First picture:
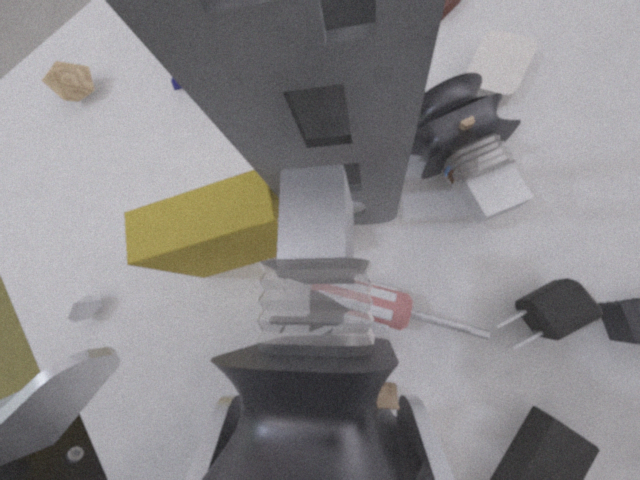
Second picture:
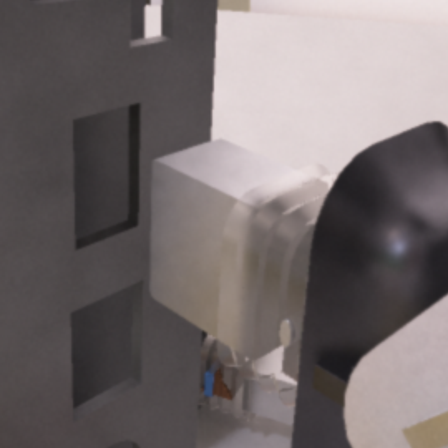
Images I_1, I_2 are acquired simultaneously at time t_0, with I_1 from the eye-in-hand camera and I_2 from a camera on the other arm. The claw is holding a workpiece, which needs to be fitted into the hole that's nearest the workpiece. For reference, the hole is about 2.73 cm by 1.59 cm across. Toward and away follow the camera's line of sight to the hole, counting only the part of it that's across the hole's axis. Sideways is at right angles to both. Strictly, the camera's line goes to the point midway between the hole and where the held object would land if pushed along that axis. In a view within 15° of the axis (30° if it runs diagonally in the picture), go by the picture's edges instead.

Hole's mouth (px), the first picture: (322, 121)
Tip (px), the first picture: (322, 188)
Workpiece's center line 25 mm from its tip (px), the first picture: (321, 277)
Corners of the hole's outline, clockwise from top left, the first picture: (282, 92), (343, 83), (352, 143), (306, 148)
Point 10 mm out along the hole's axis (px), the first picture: (322, 151)
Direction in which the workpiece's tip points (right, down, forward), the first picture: [0.01, -0.97, 0.23]
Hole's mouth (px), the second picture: (107, 176)
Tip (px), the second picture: (182, 215)
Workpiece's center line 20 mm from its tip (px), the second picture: (264, 258)
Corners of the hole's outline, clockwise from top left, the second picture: (72, 119), (140, 102), (138, 225), (75, 250)
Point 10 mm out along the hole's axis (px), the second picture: (140, 193)
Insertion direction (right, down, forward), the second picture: [-0.72, -0.30, 0.62]
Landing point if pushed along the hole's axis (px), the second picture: (107, 176)
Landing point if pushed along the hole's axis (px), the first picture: (322, 121)

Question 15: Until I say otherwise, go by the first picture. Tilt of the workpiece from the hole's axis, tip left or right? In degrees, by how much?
0.3° right

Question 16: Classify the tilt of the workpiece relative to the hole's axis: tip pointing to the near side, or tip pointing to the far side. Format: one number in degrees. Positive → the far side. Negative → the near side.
0.2

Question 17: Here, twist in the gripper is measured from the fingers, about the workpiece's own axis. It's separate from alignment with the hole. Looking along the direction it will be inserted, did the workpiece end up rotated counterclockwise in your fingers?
Yes

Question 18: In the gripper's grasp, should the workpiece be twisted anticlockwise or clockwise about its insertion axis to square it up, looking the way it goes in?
Clockwise

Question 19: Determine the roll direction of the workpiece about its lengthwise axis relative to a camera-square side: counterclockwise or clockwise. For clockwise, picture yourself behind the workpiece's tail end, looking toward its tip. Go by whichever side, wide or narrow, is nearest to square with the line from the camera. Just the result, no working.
Counterclockwise
